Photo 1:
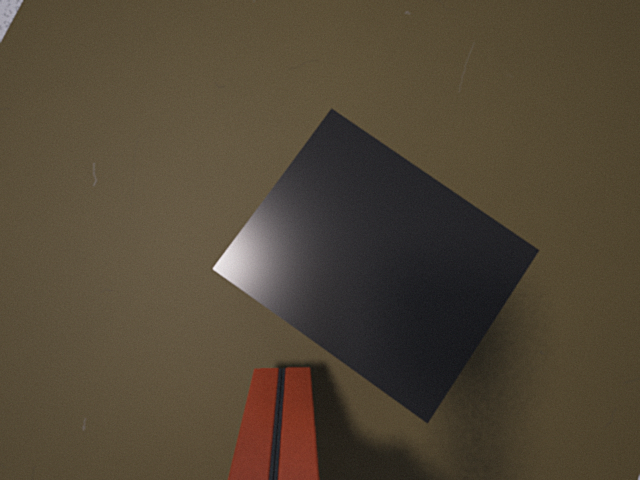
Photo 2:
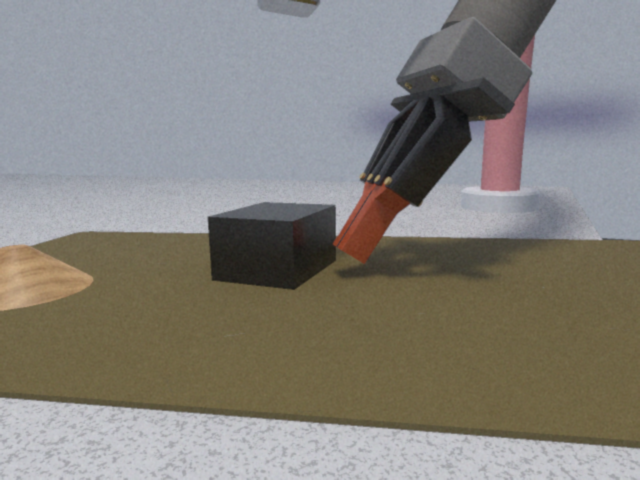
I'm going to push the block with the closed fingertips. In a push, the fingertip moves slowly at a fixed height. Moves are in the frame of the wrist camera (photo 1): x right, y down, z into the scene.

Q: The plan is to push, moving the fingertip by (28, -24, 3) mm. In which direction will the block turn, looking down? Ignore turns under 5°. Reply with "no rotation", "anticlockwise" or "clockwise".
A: anticlockwise

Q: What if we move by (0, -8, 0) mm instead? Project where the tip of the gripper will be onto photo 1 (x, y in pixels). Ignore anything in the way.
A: (283, 362)

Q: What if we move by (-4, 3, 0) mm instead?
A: (272, 397)
